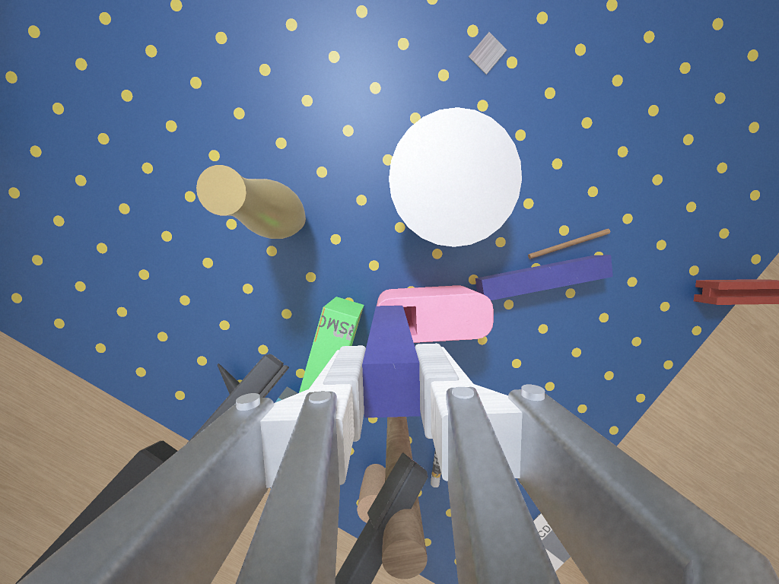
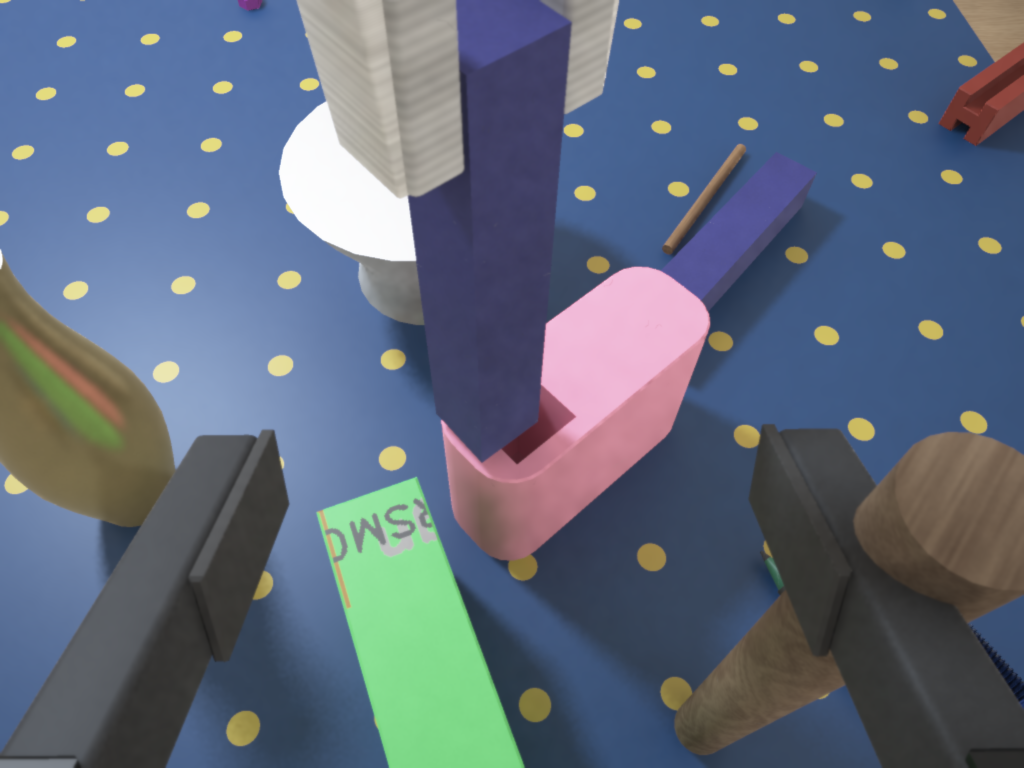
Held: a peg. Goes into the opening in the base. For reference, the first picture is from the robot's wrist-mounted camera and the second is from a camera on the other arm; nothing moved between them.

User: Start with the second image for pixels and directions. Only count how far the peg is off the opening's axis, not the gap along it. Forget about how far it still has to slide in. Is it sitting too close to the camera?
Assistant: Yes

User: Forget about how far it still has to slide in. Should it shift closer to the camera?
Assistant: No

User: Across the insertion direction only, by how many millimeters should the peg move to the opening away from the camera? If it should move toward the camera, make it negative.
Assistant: +3 mm

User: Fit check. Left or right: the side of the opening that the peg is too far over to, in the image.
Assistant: Left

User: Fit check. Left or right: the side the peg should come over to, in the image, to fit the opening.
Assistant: Right

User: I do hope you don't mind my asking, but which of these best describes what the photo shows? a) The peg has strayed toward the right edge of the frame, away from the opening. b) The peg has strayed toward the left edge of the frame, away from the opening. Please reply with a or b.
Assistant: b

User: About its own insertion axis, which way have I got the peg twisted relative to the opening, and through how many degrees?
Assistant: Clockwise, through 2 degrees.

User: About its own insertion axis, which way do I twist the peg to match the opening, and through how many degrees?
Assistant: Counterclockwise, through 2 degrees.

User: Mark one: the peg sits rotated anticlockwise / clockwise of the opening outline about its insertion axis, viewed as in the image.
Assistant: clockwise
